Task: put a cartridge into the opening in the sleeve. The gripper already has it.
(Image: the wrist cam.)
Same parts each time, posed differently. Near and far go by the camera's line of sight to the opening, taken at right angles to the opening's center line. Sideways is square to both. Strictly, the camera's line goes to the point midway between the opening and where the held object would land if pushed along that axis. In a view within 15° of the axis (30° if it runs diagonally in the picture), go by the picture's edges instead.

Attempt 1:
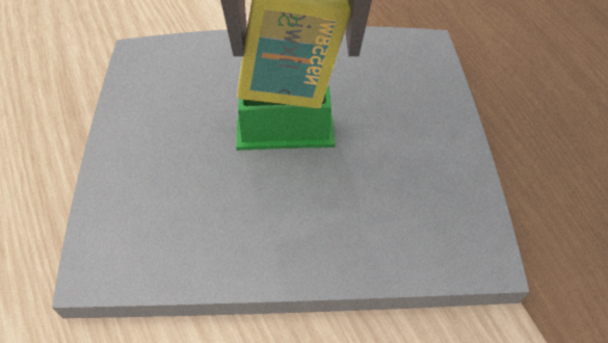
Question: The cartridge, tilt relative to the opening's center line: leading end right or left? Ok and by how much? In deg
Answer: left, 11°
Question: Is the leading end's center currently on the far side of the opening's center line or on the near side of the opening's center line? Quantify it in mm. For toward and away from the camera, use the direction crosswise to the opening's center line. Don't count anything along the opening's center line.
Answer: near side, 6.1 mm
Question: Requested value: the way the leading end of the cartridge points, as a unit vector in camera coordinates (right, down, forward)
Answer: [-0.19, 0.47, 0.86]

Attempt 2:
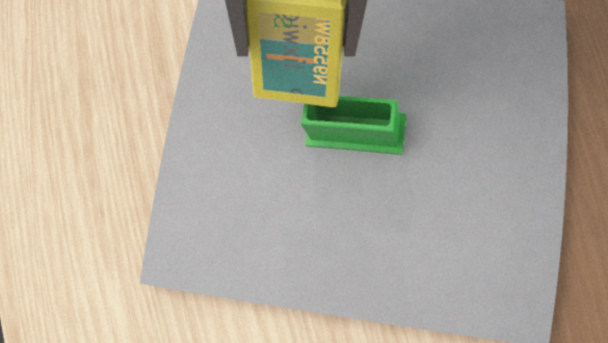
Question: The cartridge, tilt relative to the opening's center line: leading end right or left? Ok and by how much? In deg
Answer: left, 21°
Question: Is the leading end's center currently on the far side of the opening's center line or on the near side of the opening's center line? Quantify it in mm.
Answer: far side, 9.6 mm
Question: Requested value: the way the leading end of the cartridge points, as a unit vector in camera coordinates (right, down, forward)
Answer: [0.00, 0.44, 0.90]
